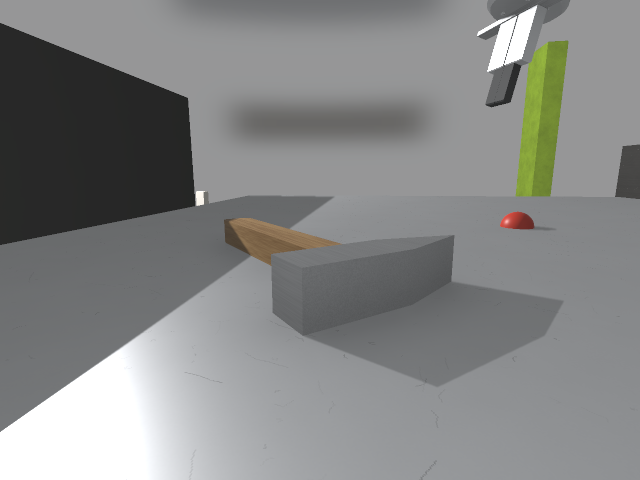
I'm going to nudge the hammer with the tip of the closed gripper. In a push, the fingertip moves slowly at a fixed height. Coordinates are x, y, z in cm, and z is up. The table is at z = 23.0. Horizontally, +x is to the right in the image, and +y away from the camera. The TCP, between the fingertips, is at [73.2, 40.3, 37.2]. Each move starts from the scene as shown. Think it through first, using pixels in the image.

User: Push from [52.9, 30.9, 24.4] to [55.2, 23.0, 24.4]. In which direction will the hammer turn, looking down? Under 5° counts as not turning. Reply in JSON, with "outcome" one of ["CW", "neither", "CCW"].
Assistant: Center of mass: [353, 271]
Path: [305, 238] to [334, 260]
Looking along the push, its line passes 0.1 cm right of the center of mass.
The fingertip meets that side 74° from head-on, so it slides along it, and the force ends up right of the center of mass.
That turns it counterclockwise.
Answer: {"outcome": "CCW"}

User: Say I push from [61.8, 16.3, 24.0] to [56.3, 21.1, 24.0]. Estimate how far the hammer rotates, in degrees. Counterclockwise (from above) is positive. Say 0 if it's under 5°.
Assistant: Center of mass: [353, 271]
Path: [477, 302] to [353, 274]
Looking along the push, its line passes 0.9 cm right of the center of mass.
Pushing on the right turns it counterclockwise.
Answer: 36

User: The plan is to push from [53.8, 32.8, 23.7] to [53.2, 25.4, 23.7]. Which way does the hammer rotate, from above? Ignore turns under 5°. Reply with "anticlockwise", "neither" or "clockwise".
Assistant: Center of mass: [353, 271]
Path: [316, 242] to [307, 262]
Looking along the push, its line passes 3.3 cm right of the center of mass.
Pushing on the right turns it counterclockwise.
Answer: anticlockwise

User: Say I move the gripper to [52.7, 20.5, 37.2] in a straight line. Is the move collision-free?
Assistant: Path of the gripper's tip: [497, 104] to [291, 37]
Height above the table: 14.2 cm to 14.2 cm
Nothing is in the way.
Answer: Yes

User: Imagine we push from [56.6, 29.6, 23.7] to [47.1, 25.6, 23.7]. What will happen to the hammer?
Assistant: Center of mass: [353, 271]
Path: [348, 250] to [224, 262]
Looking along the push, its line passes 8.6 cm right of the center of mass.
Pushing on the right turns it counterclockwise.
Answer: It slides, and turns counterclockwise by about 40° (seen from above).

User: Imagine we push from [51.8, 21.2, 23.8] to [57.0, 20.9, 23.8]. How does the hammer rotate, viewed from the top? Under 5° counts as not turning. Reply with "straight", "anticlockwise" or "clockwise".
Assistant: Center of mass: [353, 271]
Path: [281, 278] to [366, 279]
Looking along the push, its line passes 0.9 cm left of the center of mass.
Pushing on the left turns it clockwise.
Answer: clockwise
